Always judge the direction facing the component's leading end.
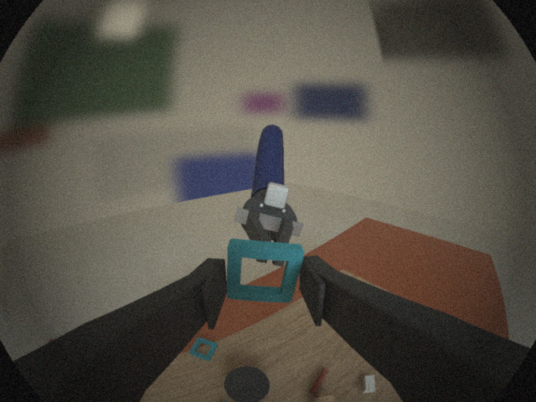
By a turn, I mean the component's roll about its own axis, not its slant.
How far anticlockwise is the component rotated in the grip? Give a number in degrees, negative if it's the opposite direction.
7

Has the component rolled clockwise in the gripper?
No
